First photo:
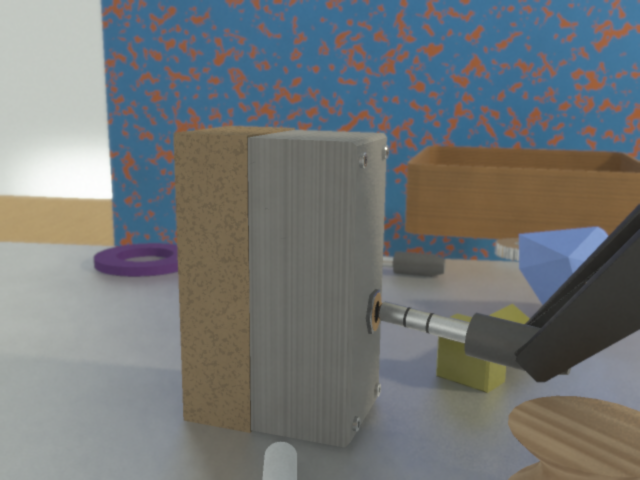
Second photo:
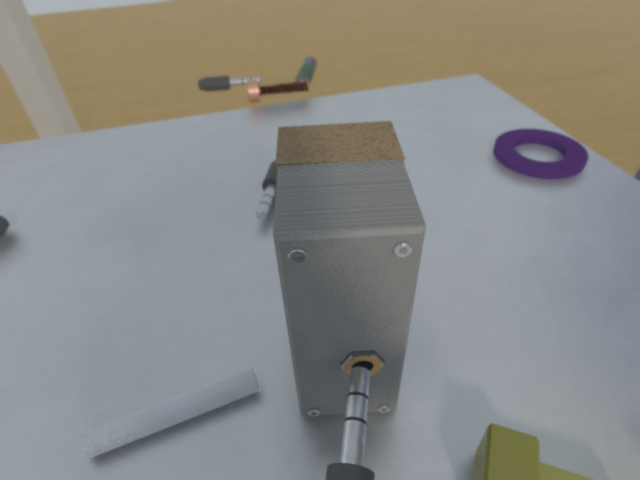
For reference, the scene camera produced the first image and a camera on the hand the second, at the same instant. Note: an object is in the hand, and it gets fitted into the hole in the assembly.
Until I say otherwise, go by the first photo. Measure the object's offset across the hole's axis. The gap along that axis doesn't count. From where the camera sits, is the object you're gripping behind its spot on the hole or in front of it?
In front

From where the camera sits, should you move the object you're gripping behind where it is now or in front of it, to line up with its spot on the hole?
Behind

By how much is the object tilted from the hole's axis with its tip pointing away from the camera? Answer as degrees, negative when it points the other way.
9

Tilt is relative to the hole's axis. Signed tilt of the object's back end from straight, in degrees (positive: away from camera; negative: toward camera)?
-9°

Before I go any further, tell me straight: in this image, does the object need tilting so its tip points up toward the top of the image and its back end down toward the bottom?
No
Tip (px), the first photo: (380, 310)
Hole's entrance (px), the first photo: (376, 311)
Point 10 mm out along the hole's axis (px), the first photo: (407, 315)
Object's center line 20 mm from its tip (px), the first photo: (440, 325)
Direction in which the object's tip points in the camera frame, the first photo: [-0.86, -0.19, 0.47]
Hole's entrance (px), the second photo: (362, 366)
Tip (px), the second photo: (360, 369)
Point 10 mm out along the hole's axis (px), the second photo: (366, 395)
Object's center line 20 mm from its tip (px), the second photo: (354, 433)
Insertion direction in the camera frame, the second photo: [-0.04, -0.66, 0.75]
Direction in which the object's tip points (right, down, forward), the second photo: [0.15, -0.71, 0.69]
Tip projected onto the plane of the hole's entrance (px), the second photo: (359, 365)
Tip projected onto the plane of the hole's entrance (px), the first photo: (376, 309)

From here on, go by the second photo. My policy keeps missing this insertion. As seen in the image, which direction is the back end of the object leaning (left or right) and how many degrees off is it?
Left, 12 degrees

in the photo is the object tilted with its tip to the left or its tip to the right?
right

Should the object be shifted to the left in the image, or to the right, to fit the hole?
It should be shifted to the right.

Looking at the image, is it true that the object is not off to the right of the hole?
Yes
